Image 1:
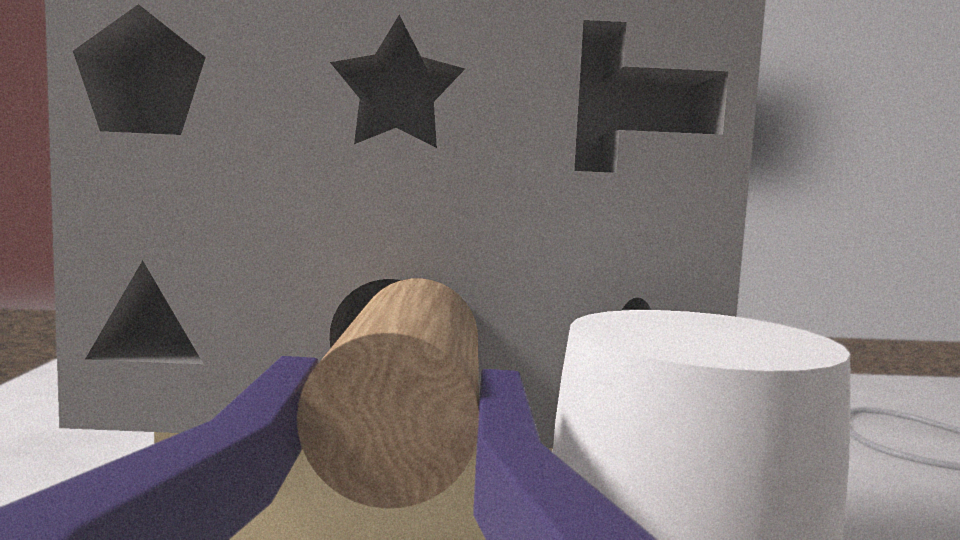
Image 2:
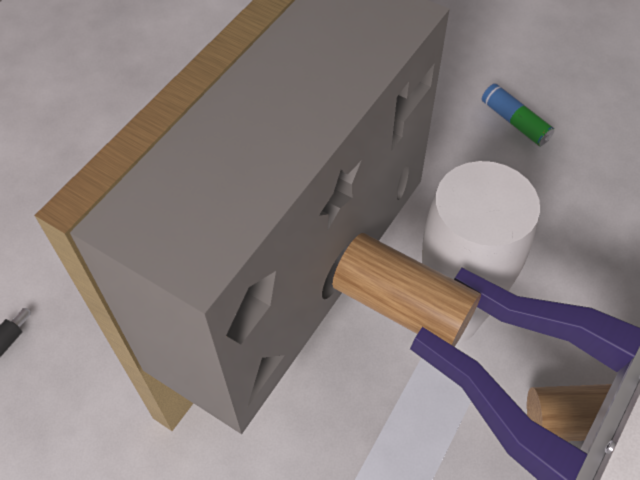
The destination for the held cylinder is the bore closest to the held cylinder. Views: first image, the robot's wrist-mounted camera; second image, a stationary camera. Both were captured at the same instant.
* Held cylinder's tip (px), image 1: (417, 337)
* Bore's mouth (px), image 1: (389, 338)
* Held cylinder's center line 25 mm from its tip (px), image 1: (407, 368)
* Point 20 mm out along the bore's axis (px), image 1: (377, 361)
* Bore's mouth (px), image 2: (339, 271)
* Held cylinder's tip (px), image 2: (349, 260)
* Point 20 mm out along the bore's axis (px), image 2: (380, 293)
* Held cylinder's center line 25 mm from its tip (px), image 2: (401, 288)
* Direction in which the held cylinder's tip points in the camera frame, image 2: [-0.84, -0.45, 0.30]
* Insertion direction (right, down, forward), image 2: [-0.84, -0.45, 0.30]
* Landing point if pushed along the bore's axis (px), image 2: (346, 259)
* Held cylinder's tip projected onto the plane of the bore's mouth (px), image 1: (418, 336)
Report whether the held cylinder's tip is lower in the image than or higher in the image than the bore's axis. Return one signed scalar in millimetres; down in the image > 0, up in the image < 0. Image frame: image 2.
-5.9
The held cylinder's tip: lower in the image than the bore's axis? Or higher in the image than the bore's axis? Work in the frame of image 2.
Higher
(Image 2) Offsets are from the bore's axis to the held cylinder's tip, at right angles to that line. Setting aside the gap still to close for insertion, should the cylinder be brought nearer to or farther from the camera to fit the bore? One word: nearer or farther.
nearer
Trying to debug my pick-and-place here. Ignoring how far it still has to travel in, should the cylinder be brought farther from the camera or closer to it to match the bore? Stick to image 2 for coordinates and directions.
Closer
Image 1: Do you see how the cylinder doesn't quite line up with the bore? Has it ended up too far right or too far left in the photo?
It's ended up too far right.
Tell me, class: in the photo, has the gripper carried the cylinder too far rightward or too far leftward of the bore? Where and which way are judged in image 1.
It has carried it too far rightward.
